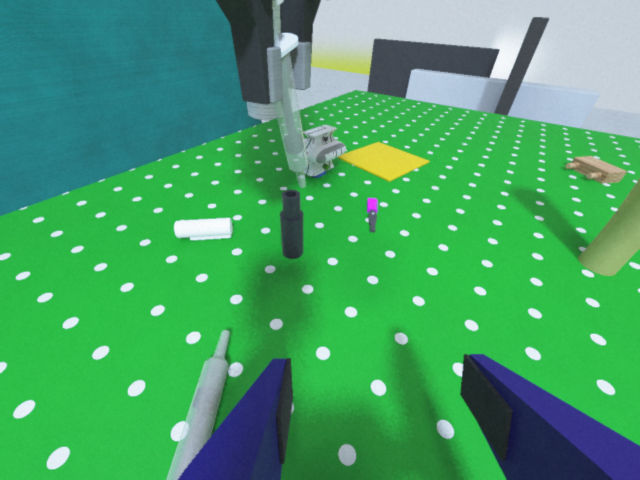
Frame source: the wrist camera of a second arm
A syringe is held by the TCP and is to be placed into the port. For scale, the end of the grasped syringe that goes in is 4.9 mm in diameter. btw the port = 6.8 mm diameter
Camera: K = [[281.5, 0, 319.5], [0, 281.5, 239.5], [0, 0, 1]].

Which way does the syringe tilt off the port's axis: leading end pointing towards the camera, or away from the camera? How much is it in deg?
18° away
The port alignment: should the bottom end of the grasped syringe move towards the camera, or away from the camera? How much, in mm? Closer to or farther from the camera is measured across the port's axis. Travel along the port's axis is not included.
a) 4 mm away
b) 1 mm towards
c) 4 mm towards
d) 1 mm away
c
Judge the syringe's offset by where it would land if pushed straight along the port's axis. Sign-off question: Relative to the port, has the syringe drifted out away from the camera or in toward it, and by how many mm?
Out away from the camera, 4 mm
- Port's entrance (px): (291, 194)
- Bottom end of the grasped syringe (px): (302, 185)
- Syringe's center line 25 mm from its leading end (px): (295, 152)
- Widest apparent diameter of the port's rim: 11 px
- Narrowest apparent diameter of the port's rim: 6 px
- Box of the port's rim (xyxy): [285, 191, 296, 196]
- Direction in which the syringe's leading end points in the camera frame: [0.09, 0.53, 0.85]
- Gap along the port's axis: 4 mm
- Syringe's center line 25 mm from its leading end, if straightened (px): (302, 144)
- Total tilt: 20°
